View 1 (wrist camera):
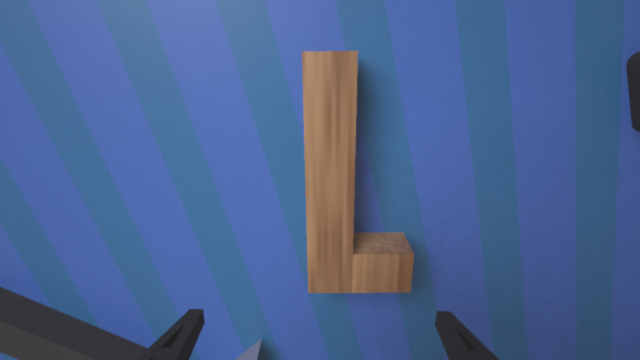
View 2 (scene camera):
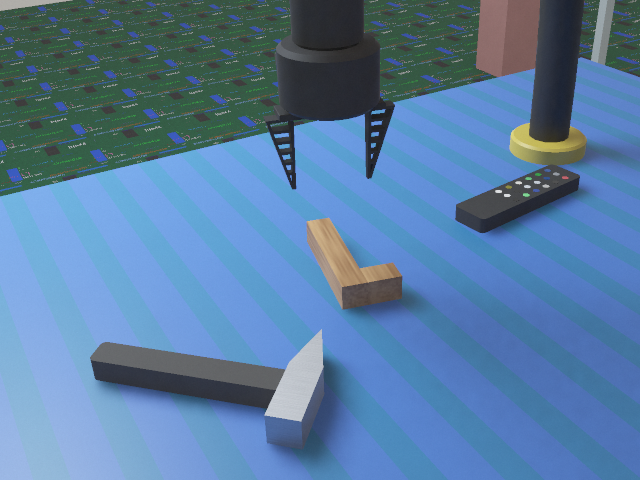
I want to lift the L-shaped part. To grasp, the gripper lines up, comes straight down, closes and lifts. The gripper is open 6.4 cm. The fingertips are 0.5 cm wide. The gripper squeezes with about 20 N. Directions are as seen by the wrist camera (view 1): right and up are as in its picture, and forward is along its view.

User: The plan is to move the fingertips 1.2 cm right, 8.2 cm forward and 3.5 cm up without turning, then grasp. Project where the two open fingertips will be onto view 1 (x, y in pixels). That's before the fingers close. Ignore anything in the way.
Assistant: (282, 183) and (403, 184)

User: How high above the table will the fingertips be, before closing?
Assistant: 1.0 cm

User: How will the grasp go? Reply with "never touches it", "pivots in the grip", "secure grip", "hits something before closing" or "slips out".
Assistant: secure grip

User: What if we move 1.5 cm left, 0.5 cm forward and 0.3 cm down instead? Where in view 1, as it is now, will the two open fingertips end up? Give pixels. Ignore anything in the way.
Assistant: (158, 318) and (378, 320)

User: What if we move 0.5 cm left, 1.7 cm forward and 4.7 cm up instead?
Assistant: (206, 152) and (400, 154)

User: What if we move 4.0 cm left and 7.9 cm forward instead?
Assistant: (181, 252) and (305, 253)

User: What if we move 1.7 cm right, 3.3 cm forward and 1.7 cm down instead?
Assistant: (280, 325) and (450, 326)

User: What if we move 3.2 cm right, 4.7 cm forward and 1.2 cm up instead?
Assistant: (320, 241) and (473, 242)
